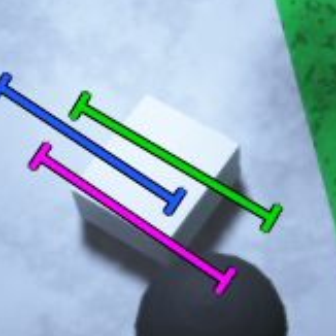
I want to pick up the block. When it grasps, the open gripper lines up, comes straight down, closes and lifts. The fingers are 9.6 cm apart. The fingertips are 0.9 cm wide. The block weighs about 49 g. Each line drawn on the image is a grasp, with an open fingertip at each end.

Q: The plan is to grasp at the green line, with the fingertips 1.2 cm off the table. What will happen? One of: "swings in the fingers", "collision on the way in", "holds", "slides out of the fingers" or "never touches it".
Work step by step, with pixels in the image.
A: Open fingertips: (79, 105) and (271, 218)
Way in: clear.
The fingers overlap it by 1.1 cm from their tips.
Width at the pads: 4.4 cm
Once gripped, the pads press on it head-on.
Weight: about 49 g
Center of mass: (158, 180), 1.0 cm horizontally from the middle of where it's gripped
The pads can hold that.
Answer: holds
